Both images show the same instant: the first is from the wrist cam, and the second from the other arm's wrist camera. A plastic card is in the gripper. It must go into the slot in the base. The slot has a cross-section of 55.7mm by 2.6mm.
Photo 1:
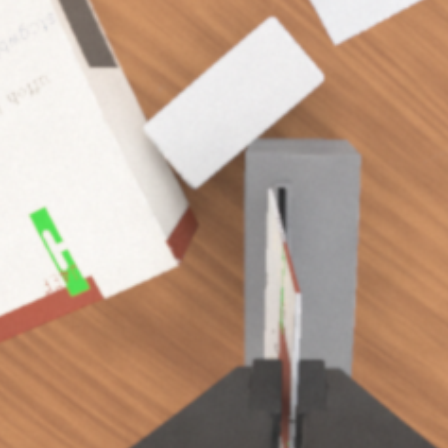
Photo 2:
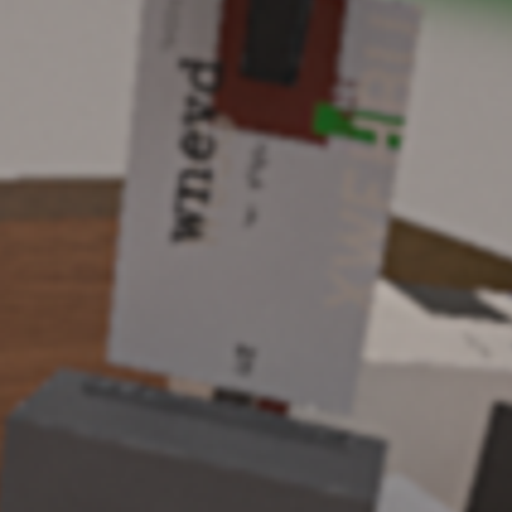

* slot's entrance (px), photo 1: (281, 277)
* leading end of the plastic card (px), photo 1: (267, 277)
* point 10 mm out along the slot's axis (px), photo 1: (281, 288)
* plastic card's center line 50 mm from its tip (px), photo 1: (278, 349)
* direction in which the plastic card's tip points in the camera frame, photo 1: [-0.08, -0.06, 0.99]
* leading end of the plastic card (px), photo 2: (227, 387)
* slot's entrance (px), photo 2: (218, 404)
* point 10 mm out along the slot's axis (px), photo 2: (225, 360)
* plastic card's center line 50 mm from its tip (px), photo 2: (260, 159)
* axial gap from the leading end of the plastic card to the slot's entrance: 3 mm
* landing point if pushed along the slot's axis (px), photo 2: (225, 399)
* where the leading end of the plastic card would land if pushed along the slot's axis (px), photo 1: (267, 274)
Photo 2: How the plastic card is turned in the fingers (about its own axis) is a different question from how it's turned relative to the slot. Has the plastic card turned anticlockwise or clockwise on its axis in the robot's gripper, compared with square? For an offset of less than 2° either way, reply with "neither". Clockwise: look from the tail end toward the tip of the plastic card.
neither
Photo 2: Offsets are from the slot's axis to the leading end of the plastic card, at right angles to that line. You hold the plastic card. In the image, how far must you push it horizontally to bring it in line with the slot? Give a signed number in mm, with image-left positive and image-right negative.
+1 mm
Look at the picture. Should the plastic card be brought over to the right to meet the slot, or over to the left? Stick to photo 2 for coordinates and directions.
left
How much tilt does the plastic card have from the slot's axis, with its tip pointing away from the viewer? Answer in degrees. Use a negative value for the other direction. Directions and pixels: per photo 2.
4
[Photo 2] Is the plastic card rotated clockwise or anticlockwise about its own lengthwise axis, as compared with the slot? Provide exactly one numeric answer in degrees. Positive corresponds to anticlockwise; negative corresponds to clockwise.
-1
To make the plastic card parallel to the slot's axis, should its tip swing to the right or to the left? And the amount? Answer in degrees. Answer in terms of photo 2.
left, 1°
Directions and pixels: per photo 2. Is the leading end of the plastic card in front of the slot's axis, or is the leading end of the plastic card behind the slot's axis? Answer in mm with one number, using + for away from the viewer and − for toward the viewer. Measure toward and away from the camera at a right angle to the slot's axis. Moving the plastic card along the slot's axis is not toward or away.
4
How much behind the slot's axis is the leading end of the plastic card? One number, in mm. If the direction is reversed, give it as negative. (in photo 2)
4
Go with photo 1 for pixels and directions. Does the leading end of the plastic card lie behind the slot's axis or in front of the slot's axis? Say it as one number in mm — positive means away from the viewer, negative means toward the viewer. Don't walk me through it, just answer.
-1
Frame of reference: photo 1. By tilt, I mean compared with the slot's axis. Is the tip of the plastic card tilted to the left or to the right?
The tip is tilted to the left.
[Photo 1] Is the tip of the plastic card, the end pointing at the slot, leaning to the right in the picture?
No
